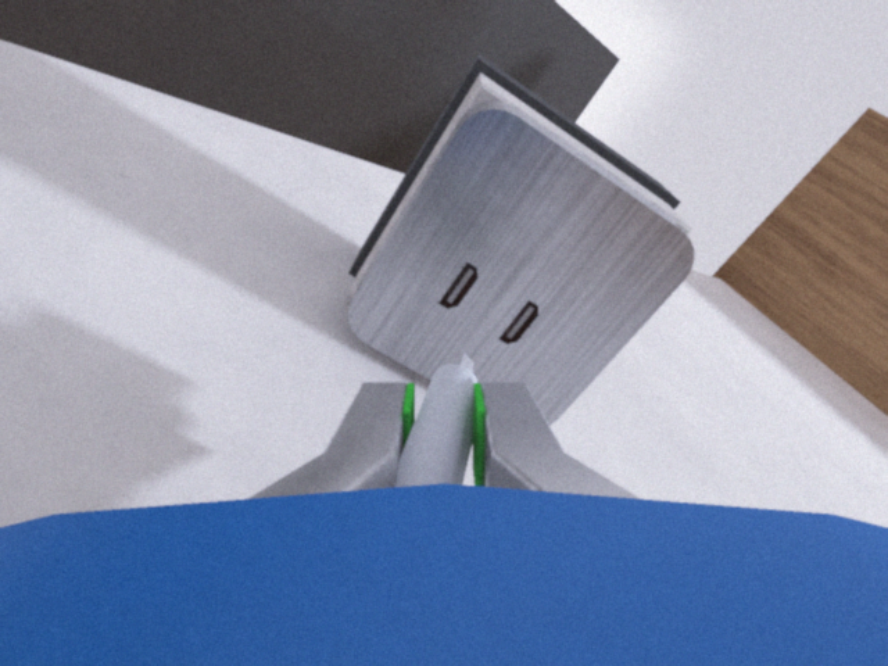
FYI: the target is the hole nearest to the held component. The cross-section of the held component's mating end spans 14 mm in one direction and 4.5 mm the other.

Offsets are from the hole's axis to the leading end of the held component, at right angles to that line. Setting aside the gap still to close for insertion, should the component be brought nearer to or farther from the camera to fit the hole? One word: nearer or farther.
nearer

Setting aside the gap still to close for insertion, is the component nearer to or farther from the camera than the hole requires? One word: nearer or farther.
farther

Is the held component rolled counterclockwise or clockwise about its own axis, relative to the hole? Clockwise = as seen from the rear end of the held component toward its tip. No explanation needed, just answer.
counterclockwise

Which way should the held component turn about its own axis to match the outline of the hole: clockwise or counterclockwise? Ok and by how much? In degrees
clockwise, 32°

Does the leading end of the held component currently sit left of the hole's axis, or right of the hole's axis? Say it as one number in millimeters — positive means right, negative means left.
+2

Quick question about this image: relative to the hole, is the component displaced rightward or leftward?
It's displaced rightward.

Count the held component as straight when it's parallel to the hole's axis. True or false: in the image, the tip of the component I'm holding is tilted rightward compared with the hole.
True

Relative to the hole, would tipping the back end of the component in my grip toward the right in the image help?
Yes

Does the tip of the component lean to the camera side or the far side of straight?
It leans to the far side, by 2°.

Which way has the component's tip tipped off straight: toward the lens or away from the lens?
Away from the lens, by 2°.
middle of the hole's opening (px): (460, 287)
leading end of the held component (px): (461, 380)
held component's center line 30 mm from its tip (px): (434, 470)
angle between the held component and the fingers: 15°
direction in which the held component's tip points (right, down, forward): [0.18, -0.43, 0.88]
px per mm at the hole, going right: 3.7

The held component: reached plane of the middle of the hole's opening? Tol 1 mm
no
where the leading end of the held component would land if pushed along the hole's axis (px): (465, 299)
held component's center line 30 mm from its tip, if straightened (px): (457, 477)
